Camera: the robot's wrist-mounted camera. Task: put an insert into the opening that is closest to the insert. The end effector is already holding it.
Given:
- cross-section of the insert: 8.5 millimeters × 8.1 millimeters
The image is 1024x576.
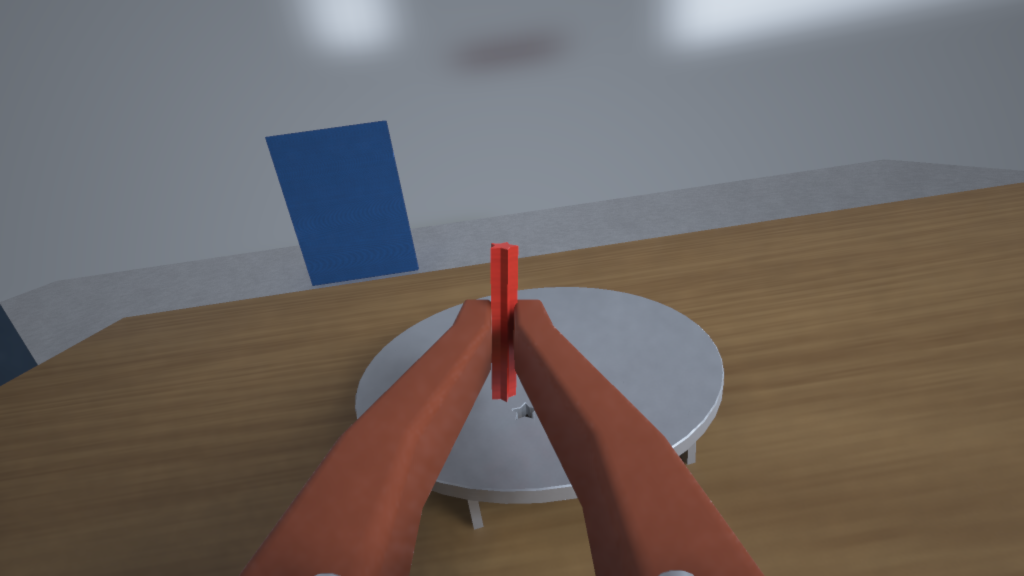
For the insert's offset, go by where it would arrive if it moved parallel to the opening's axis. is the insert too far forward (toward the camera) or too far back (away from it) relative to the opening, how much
too far forward, 1.7 mm

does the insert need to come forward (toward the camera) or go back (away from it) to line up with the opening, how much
back, 1.7 mm

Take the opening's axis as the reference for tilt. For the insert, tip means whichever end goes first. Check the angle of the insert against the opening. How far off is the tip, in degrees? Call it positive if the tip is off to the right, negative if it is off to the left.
-8°

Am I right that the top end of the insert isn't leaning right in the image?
No

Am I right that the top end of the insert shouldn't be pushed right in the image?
Yes

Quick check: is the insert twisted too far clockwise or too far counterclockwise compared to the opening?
clockwise

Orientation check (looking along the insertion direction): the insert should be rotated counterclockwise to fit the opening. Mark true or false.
True

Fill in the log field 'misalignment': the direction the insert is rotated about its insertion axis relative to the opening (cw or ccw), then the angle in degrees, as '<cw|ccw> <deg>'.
cw 13

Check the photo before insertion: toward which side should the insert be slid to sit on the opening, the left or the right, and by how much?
The right, 6.6 mm

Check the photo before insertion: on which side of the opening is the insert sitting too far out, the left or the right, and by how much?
The left, 6.6 mm
